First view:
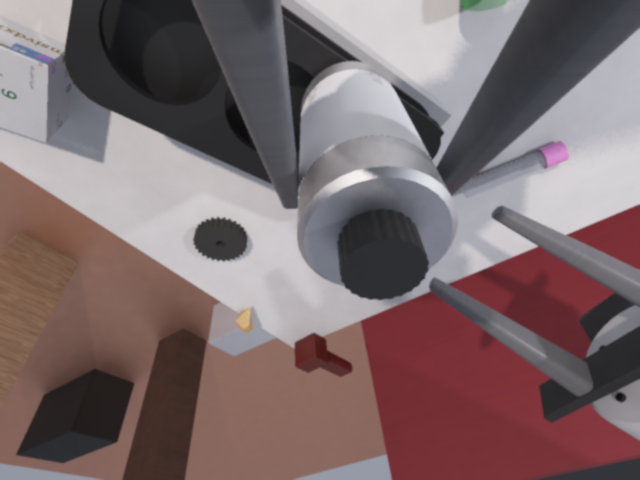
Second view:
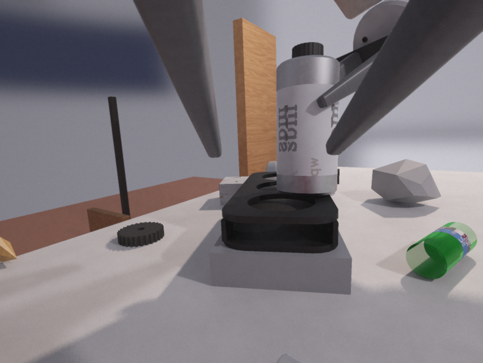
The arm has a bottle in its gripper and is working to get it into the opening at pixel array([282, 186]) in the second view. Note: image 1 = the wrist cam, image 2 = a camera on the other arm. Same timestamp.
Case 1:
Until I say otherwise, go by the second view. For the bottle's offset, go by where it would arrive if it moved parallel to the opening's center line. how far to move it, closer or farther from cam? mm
farther, 29.6 mm

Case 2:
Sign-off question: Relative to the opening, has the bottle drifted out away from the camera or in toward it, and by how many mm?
In toward the camera, 29.6 mm

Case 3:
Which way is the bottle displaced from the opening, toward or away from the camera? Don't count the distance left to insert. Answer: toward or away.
toward

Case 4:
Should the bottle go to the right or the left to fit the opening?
It should go to the left.

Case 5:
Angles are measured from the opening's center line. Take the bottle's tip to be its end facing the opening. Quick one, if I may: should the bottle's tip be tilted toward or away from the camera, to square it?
Away
